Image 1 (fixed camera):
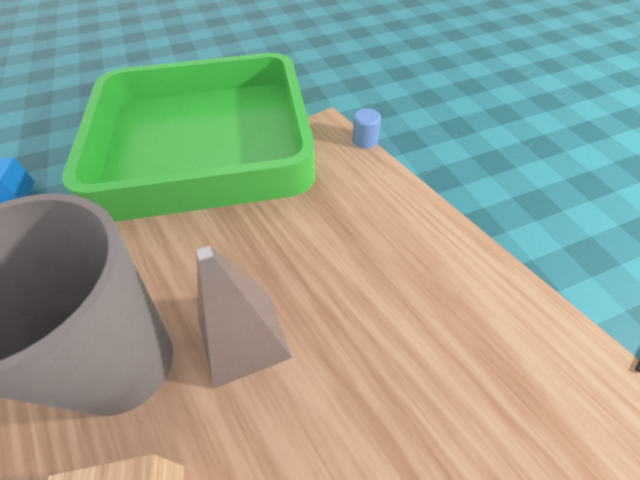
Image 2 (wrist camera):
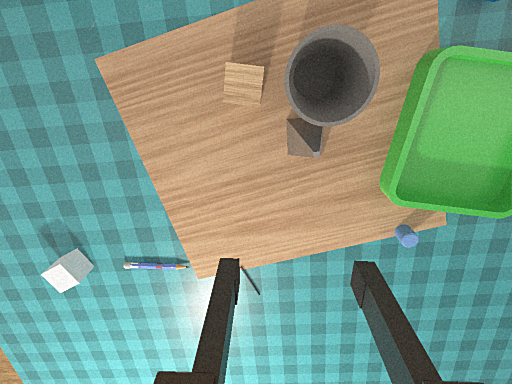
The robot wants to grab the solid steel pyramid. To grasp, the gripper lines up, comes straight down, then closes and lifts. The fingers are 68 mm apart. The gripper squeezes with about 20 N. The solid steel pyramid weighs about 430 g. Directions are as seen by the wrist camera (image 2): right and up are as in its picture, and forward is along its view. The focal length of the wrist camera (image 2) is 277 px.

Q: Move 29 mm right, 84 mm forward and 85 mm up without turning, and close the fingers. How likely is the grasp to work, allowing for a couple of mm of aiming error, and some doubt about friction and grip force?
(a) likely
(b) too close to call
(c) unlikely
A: a

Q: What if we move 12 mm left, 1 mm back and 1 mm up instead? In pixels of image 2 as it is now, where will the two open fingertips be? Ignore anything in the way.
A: (220, 267) and (333, 270)

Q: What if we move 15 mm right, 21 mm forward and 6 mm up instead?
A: (263, 251) and (362, 253)

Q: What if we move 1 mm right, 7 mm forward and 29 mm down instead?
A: (241, 312) and (348, 315)

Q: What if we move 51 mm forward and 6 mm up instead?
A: (243, 243) and (329, 245)
